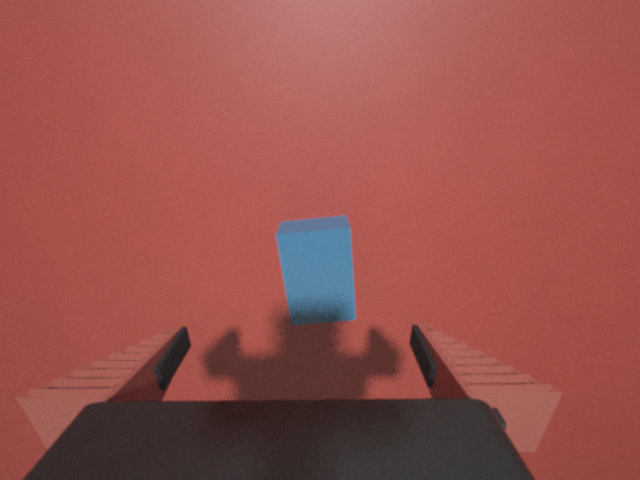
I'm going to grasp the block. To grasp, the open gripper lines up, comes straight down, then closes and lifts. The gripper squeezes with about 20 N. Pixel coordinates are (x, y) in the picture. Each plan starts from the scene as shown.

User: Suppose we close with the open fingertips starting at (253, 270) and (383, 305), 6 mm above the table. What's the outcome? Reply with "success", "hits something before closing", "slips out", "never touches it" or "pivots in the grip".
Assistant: success

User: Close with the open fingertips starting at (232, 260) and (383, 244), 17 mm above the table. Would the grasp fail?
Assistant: No.

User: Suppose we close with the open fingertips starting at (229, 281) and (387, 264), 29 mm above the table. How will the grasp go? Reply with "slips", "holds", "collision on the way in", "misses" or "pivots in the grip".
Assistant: misses

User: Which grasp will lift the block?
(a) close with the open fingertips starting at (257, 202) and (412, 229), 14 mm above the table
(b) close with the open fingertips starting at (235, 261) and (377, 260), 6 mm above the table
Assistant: (b)

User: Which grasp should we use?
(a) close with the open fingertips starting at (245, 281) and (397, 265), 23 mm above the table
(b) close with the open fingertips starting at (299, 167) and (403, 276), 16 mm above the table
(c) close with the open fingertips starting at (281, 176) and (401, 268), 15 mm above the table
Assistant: (a)

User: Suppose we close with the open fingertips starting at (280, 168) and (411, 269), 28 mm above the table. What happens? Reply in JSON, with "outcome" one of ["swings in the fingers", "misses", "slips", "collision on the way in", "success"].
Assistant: {"outcome": "misses"}

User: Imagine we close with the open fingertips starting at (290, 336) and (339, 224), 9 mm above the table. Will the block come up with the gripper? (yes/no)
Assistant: no

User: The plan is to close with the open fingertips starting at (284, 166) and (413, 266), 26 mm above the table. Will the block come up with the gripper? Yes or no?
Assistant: No

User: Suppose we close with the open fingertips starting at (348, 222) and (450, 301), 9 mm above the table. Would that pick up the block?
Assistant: No
